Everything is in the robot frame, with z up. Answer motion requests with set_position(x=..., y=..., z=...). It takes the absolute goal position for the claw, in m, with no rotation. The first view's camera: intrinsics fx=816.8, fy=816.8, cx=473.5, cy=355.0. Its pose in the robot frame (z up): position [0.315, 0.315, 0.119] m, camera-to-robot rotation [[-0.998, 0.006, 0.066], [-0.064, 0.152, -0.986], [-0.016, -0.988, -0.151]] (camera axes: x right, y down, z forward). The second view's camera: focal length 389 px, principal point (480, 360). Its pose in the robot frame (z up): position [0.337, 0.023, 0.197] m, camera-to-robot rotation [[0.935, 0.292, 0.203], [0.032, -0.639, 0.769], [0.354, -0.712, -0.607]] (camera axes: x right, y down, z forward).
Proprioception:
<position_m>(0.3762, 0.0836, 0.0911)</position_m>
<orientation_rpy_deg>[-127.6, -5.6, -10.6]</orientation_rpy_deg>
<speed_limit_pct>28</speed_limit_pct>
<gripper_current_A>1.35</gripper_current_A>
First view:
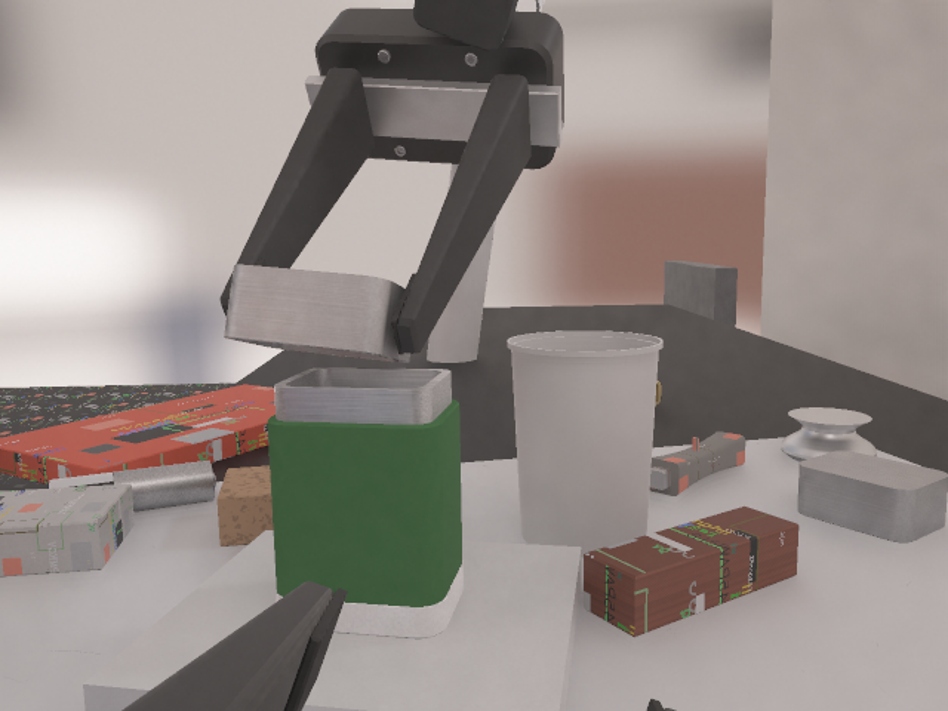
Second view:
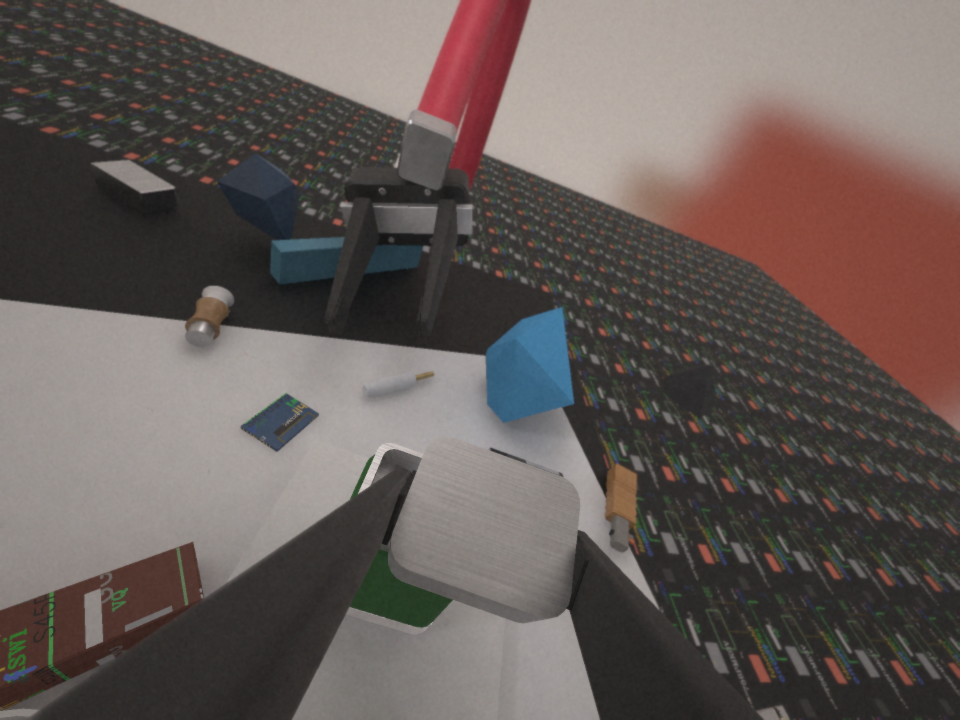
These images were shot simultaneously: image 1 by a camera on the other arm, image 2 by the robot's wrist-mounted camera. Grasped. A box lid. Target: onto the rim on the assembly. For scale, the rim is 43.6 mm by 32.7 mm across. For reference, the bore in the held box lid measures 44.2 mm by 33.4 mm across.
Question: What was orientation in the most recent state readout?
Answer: [-127.6, -5.6, -10.6]
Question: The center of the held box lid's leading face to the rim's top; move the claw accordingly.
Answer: set_position(x=0.3603, y=0.0957, z=0.0852)
